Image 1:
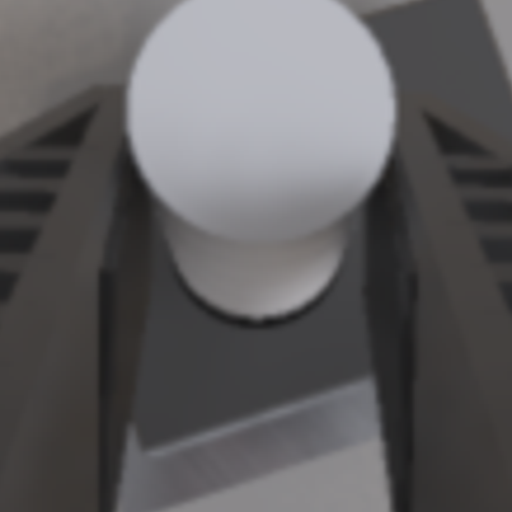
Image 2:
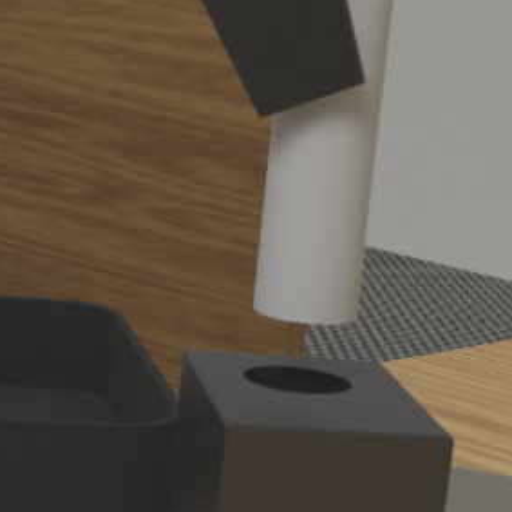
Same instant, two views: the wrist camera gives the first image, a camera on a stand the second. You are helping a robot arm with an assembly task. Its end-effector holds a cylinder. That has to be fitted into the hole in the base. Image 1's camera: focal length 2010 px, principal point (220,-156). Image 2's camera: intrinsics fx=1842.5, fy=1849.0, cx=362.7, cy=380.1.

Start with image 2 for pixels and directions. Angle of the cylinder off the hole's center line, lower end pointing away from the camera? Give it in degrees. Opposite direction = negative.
0

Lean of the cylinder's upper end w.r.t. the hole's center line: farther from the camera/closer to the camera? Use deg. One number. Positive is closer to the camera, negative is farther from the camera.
0
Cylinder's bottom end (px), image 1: (257,225)
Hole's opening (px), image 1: (256,238)
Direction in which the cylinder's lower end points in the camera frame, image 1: [0.01, 0.29, 0.96]
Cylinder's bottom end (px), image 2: (304,312)
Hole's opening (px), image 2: (297,379)
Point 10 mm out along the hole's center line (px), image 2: (304,322)
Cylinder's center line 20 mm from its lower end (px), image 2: (317,195)
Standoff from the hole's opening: 11.7 mm
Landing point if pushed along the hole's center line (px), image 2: (297,379)
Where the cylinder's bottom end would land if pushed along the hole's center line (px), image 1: (256,238)
